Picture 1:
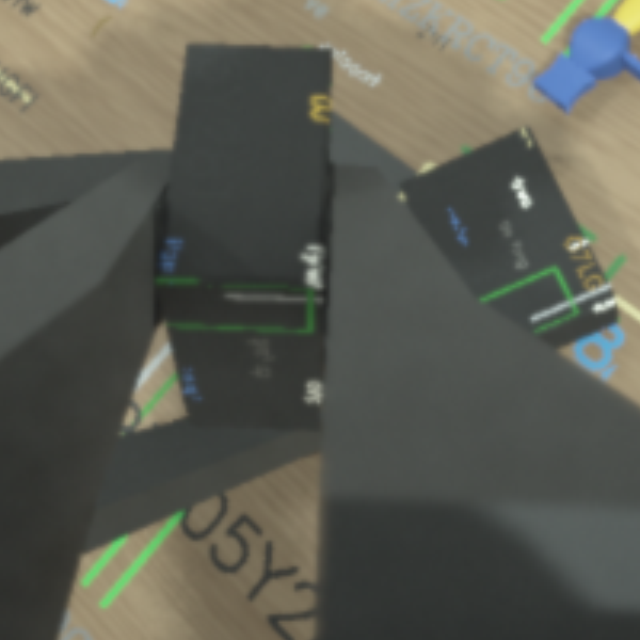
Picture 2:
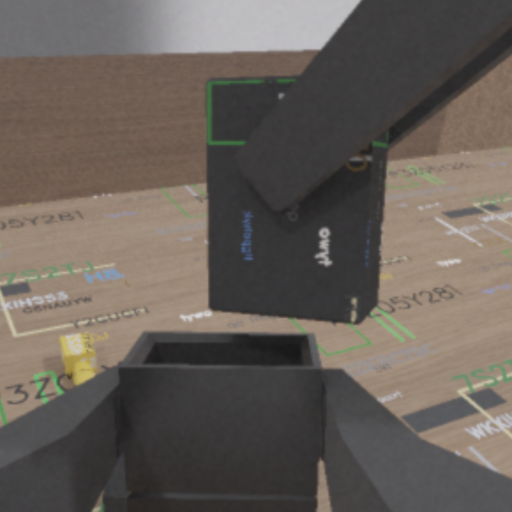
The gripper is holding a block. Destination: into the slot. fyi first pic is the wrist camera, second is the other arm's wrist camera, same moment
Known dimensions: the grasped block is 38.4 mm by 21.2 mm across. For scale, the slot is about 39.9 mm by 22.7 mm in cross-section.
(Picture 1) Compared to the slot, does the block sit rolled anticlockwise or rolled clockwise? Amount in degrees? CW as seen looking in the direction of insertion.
19° clockwise
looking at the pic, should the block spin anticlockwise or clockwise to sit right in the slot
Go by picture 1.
anticlockwise
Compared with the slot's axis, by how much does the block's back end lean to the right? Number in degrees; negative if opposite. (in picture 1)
+1
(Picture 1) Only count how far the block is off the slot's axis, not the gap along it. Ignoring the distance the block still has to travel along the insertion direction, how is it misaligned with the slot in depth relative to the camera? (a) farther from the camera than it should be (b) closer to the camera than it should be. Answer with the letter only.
b
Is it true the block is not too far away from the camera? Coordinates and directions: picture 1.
Yes
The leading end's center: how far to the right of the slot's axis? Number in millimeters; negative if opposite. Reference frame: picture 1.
+3.4
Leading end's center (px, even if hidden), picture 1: x=262, y=322
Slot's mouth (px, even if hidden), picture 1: x=234, y=263
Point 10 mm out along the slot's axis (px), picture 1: x=230, y=237
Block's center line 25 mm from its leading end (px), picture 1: x=257, y=254
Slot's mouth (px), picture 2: x=224, y=348
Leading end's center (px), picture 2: x=294, y=309
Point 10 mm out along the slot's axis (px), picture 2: x=224, y=310
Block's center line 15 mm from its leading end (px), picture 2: x=296, y=250
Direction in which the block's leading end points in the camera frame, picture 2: [-0.01, 0.96, 0.28]
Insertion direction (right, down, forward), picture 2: [-0.01, 0.95, 0.30]
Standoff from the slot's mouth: 10.1 mm
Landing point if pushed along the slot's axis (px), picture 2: x=294, y=347
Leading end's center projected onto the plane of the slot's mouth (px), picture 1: x=266, y=346
